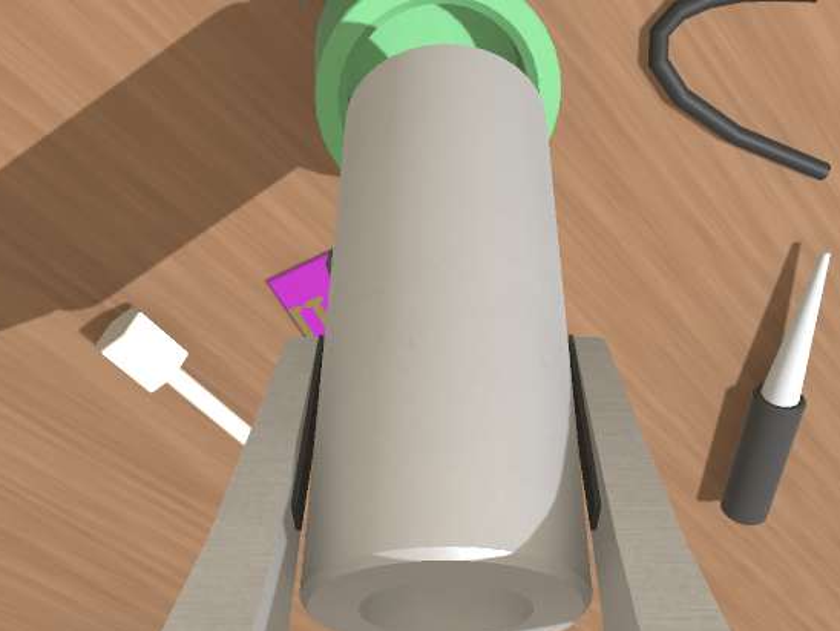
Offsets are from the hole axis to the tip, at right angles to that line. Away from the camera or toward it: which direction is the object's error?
Toward the camera.

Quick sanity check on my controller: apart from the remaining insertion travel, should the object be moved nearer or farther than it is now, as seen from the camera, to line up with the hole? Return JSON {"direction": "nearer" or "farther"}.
{"direction": "farther"}

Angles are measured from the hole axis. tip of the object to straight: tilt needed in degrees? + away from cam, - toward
+16.9°

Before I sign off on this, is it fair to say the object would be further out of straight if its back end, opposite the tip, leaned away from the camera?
Yes

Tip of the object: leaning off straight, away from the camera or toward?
Toward

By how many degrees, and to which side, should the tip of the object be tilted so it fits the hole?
11.8° to the left

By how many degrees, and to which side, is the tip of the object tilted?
11.8° to the right
